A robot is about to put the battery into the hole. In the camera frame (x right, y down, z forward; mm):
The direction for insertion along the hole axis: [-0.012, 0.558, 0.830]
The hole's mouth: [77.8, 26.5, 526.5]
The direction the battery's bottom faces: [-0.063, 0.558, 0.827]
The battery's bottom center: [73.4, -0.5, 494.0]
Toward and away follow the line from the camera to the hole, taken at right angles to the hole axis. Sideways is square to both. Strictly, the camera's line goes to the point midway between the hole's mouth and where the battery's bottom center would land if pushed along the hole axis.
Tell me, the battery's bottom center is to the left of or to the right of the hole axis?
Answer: Left

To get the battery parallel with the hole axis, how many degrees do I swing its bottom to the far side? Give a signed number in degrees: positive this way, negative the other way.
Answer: 1

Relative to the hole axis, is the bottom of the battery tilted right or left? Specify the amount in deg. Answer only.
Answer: 3° left
